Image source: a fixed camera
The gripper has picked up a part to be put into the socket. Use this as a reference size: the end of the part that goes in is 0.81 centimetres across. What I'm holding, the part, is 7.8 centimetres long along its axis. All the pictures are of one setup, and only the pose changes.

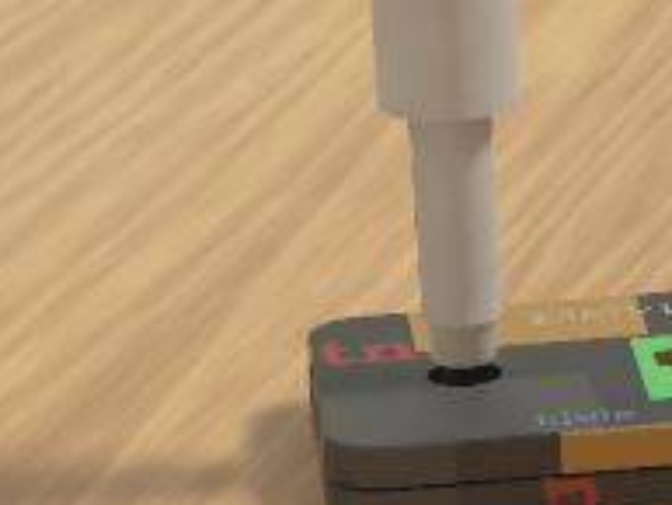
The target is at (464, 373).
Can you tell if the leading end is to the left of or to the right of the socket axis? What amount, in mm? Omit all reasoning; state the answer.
0.0 mm
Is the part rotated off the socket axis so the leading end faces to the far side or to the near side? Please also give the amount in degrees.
0.0°
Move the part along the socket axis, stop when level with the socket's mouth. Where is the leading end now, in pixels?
(464, 373)

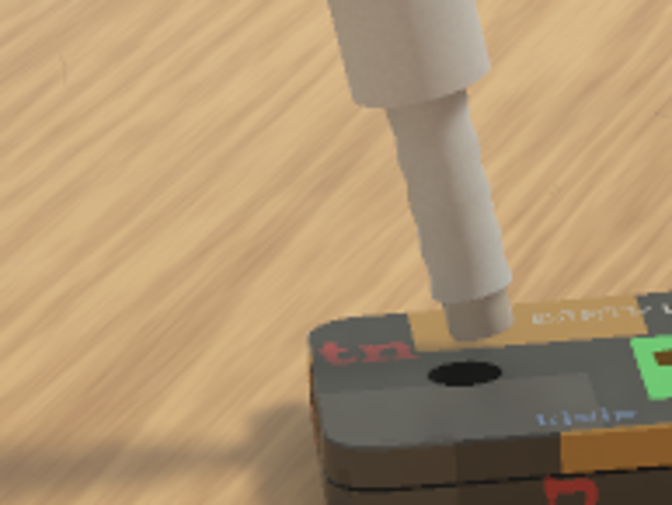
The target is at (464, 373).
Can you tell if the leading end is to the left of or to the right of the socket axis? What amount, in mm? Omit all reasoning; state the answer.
Right, 2.4 mm
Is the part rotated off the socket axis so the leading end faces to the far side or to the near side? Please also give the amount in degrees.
Far side, 0.2°
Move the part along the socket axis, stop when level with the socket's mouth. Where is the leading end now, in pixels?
(483, 352)

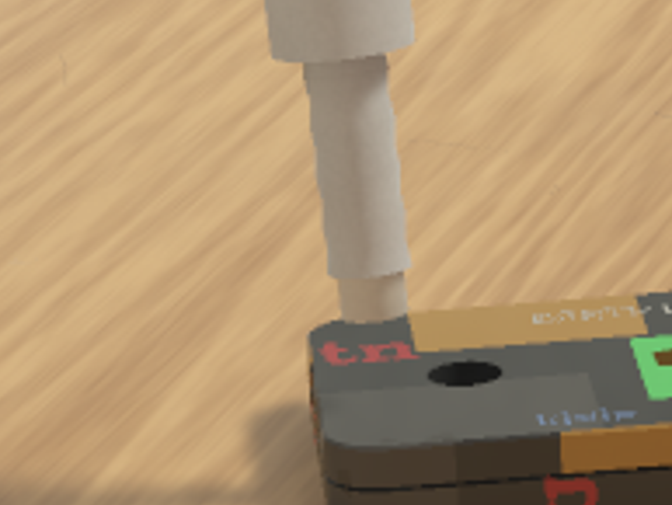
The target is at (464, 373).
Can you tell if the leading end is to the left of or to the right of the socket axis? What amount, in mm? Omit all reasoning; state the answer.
Left, 10.3 mm
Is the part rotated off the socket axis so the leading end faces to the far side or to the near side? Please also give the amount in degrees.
Near side, 6.9°
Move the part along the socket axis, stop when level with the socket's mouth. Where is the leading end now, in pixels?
(380, 401)
